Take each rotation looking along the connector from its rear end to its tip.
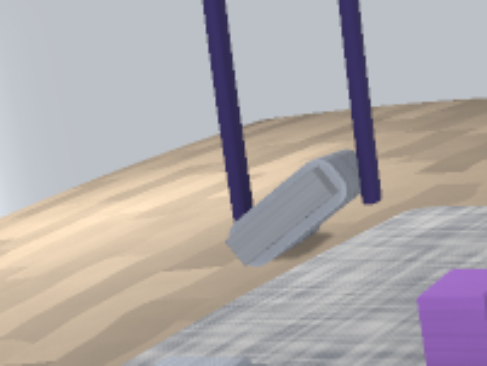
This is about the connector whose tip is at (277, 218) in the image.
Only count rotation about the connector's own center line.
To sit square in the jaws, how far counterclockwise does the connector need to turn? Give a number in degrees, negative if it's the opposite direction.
+31

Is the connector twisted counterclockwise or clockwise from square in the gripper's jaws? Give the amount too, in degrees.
31° clockwise

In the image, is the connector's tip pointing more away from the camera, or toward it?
toward
